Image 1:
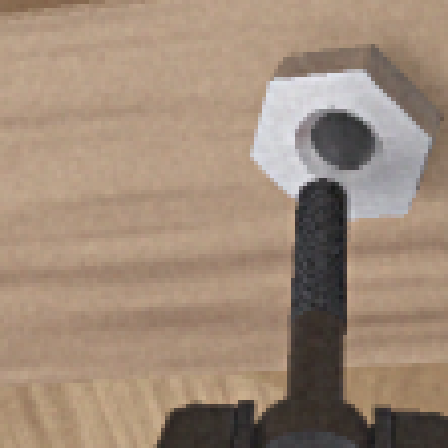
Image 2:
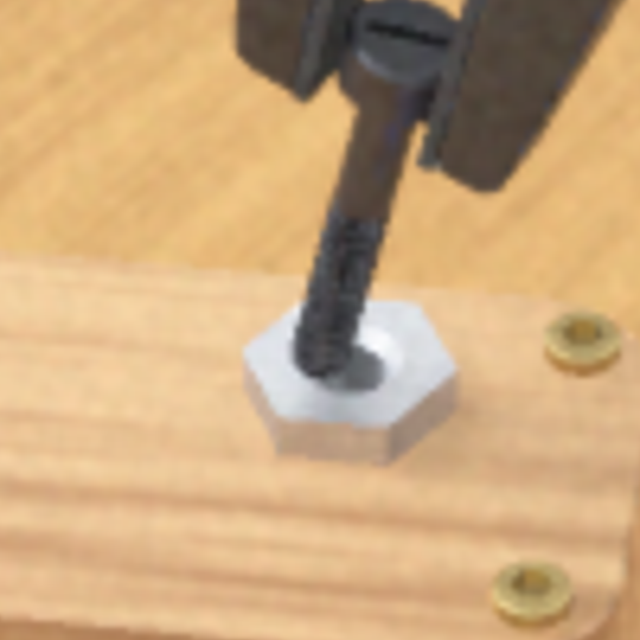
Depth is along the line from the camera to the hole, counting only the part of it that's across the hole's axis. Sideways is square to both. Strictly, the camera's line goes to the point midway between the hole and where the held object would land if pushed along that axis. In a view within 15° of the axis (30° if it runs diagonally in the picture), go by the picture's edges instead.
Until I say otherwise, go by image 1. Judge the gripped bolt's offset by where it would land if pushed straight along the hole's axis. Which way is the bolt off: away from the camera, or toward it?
away

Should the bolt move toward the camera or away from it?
toward

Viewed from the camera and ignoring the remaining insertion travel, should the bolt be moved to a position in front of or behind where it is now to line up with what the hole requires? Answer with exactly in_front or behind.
in_front

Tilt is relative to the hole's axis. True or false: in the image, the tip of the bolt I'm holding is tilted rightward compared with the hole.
False
